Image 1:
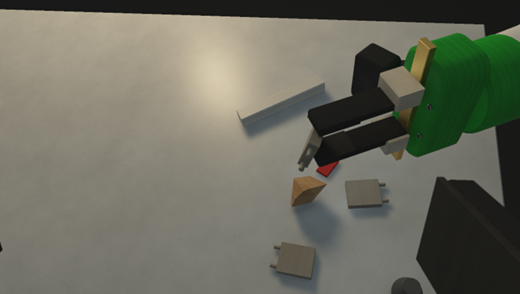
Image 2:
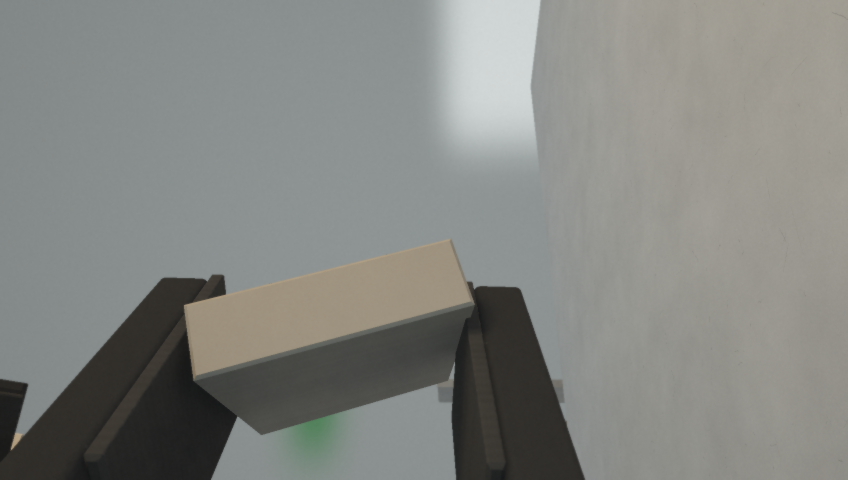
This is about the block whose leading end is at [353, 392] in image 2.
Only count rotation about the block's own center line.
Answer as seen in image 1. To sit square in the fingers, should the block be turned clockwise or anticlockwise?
anticlockwise
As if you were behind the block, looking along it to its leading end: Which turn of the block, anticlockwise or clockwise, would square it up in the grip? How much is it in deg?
18° clockwise
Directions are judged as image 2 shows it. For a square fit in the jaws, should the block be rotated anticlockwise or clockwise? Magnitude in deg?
18° clockwise
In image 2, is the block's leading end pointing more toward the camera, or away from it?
away
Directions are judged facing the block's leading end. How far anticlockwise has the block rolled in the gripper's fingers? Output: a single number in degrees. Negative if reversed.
-18
